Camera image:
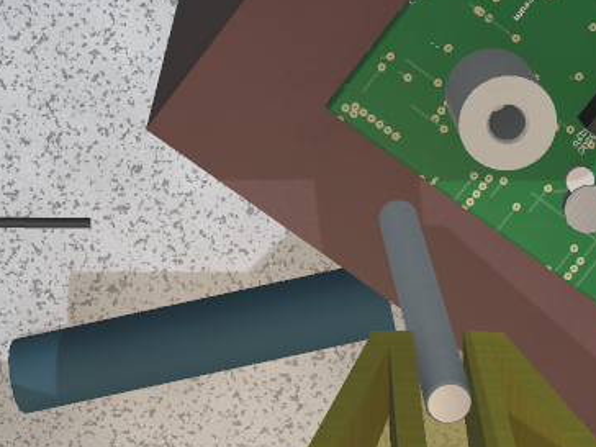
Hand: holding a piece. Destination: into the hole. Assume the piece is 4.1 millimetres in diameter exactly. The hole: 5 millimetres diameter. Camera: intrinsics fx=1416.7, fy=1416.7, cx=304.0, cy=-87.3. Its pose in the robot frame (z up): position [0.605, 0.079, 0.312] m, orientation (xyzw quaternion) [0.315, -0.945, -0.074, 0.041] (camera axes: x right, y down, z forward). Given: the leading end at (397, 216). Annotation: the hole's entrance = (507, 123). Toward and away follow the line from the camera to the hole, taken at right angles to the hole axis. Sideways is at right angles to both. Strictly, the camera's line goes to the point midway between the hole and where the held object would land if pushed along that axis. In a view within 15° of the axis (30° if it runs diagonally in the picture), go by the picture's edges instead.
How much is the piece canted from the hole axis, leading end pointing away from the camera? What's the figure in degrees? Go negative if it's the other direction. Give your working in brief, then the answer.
If it were straight, the piece would be seen about 22° from end-on
It's seen about 28° from end-on
Its rear end leans 28 - 22 = 6° away from the camera, so its leading end points towards the camera
Answer: -6
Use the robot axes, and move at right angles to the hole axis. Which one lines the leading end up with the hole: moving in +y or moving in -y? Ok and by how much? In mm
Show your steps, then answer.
Move right ≈ 16.4 mm, along [-0.51, -0.86, 0.00]
Move away from the camera ≈ 8.9 mm, along [-0.86, 0.51, 0.00]
y: 16.4 × -0.86 + 8.9 × 0.51 = -9.6 mm
Answer: -y, 9.6 mm
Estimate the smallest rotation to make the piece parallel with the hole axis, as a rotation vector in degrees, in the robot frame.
[3, 5, 0]
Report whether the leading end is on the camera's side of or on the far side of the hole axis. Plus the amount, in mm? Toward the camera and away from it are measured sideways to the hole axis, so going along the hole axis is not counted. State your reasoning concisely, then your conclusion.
Leading end at (397, 216), hole at (507, 123)
Gap along the axis ≈ 37.9 mm
Pushed straight in, it lands at (370, 110)
Its miss has a component of 63.3 px towards the camera
Scale that way ≈ 7.12 px/mm
Offset = 63.3 / 7.12 = 8.9 mm
Answer: Camera's side, 8.9 mm
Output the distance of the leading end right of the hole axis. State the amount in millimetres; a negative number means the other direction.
-16.4
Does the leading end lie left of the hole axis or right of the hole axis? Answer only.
Left
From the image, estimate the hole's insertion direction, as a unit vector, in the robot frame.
[0.00, 0.00, -1.00]
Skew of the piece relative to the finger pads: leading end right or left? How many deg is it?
Left, 5°
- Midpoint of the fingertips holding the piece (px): (437, 364)
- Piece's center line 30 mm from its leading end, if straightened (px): (430, 346)
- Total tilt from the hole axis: 6°
